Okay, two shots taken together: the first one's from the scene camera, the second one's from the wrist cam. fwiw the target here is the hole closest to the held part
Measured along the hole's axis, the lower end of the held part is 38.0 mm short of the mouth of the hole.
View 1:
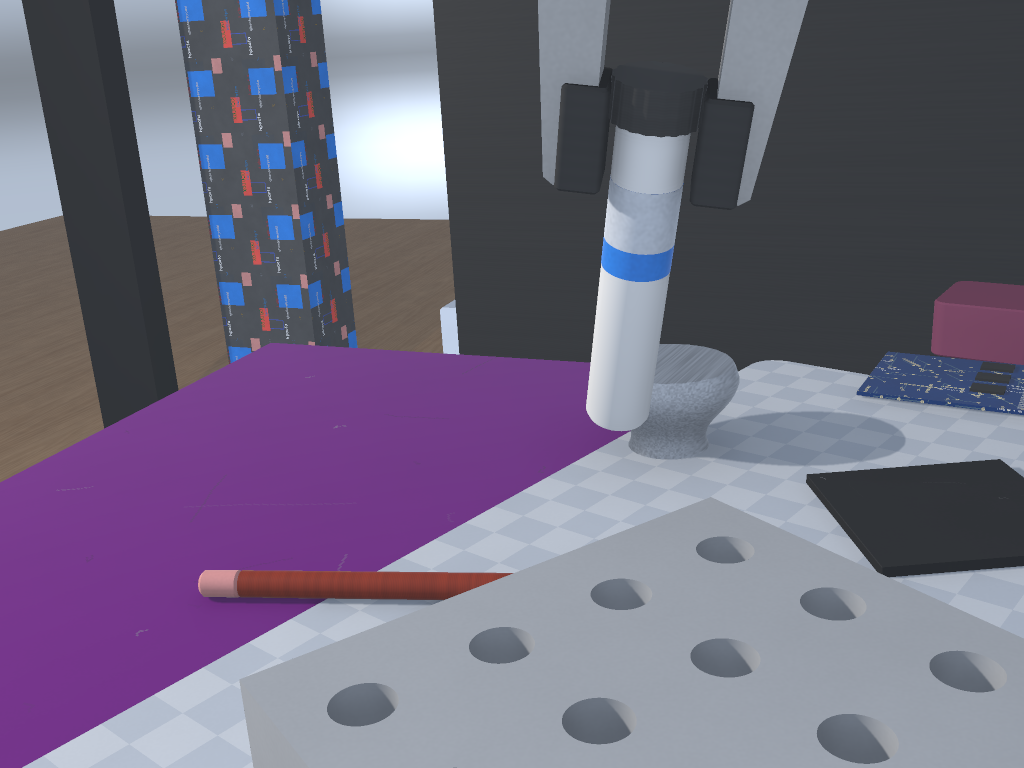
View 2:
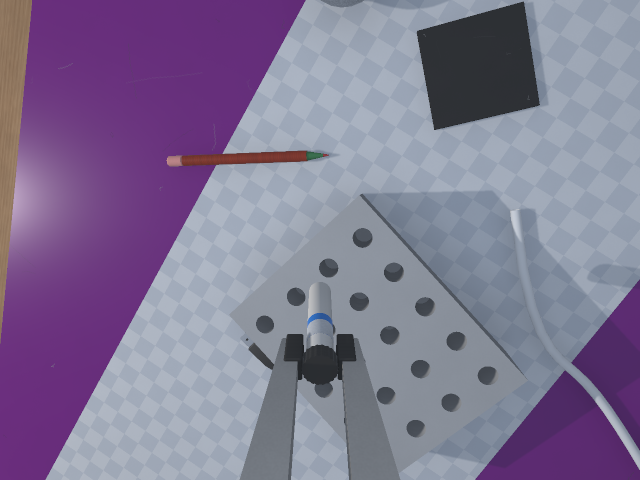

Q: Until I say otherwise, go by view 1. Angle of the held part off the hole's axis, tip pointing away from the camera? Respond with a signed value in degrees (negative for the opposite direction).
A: 15
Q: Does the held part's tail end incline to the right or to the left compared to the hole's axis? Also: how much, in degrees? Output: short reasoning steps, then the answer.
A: Tip at [616, 414]
50 mm back along its center line: [651, 142]
If it were straight, that would be at [609, 121]
The difference has a component of 40.1 px to the right
At about 6.52 px/mm, that's 40.1 / 6.52 = 6.2 mm
Its tail end leans asin(6.2 / 50) = 7° that way, so its tip points to the left
=> 7° right
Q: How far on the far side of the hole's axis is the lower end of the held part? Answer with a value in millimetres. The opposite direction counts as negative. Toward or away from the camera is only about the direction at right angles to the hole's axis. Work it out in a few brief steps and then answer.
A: View 1: tip at [616, 414], hole at [621, 593]
View 2: tip at [319, 290], hole at [328, 268]
Let g be the gap along the axis, d the offset away from view 1's camera, and s the offset to the right in view 1
s ≈ 0.0 mm
In view 1 it looks 30.9 mm out along the axis: 0.86 g + 0.5 d = 30.9
In view 2 it looks 12.0 mm out along the axis: 0.24 g - 0.8 d - 0.55 s = 12.0
Solving: g = 38.0 mm, d = -3.6 mm
=> -3.6
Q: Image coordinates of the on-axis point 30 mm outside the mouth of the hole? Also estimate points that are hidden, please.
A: [617, 447]
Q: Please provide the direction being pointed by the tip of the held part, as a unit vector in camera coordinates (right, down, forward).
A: [-0.05, 0.82, 0.57]
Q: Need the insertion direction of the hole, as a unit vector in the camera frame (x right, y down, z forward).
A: [0.06, 0.94, 0.32]
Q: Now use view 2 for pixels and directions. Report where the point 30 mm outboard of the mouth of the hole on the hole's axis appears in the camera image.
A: [321, 279]
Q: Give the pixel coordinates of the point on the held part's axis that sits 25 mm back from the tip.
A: [319, 317]
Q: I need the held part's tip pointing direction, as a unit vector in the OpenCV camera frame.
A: [0.00, -0.38, 0.92]
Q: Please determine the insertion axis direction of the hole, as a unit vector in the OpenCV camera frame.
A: [0.14, -0.13, 0.98]
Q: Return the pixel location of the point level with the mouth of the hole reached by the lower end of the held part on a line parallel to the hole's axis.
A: [329, 274]
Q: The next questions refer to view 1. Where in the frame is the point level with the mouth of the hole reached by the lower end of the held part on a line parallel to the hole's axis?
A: [621, 604]
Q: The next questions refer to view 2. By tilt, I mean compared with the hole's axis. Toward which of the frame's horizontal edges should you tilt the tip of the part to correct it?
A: Toward the bottom edge
